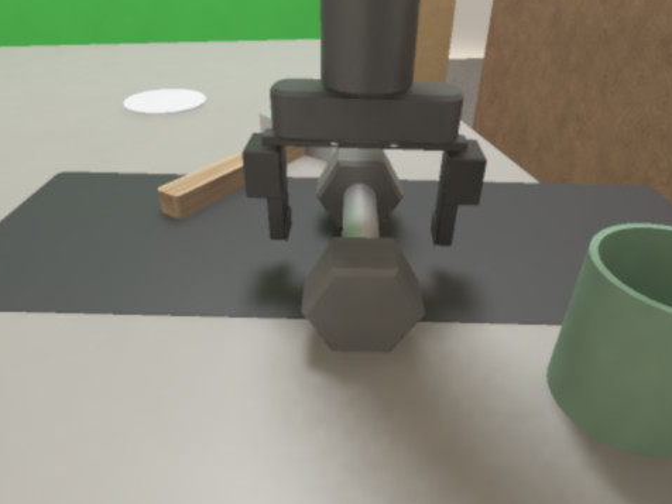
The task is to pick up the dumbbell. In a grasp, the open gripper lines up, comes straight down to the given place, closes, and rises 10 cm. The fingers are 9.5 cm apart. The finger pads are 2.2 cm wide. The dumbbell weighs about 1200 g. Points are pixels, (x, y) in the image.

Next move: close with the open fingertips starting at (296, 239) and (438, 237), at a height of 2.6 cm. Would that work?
Yes.
